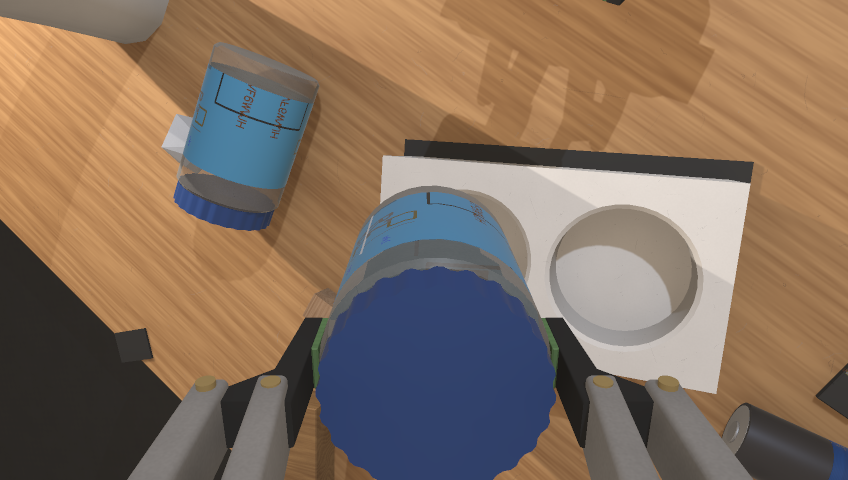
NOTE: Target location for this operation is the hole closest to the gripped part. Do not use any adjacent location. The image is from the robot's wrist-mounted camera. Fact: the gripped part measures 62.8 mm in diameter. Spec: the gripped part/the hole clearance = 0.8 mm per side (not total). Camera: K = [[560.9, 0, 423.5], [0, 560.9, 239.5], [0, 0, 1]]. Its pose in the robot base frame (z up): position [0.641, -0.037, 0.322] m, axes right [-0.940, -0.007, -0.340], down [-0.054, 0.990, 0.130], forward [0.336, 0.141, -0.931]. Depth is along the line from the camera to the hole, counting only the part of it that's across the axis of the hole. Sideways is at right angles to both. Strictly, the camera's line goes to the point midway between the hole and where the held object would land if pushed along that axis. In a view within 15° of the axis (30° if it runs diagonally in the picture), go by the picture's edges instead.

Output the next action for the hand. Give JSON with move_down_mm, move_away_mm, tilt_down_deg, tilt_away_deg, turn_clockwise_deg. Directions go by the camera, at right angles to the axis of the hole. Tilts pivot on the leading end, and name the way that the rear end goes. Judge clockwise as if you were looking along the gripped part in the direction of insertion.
{"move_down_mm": 6.2, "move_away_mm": 5.2, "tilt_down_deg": -19, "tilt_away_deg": 12, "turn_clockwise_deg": 0}
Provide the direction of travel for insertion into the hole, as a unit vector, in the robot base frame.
[0.00, 0.00, -1.00]
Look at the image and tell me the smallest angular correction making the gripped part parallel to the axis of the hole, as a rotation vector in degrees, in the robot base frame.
[11, 20, 0]
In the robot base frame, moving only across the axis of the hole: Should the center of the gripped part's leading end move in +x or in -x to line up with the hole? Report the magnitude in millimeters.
+x, 1.3 mm
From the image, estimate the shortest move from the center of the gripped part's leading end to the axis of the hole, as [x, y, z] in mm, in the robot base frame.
[1.3, 8.0, 0.0]
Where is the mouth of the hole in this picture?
(462, 257)
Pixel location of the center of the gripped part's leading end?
(431, 259)
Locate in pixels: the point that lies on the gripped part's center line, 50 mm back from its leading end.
(433, 312)
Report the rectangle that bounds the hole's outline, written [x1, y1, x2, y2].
[402, 193, 526, 320]
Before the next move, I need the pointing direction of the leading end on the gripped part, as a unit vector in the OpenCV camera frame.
[0.00, -0.32, 0.95]
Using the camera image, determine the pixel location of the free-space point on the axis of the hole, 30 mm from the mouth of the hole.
(443, 268)
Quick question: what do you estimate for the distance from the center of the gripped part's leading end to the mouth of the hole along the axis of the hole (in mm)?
51.5 mm
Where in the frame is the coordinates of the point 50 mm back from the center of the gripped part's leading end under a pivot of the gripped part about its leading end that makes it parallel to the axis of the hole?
(381, 283)
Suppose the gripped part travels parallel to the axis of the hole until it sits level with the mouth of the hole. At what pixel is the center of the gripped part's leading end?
(465, 242)
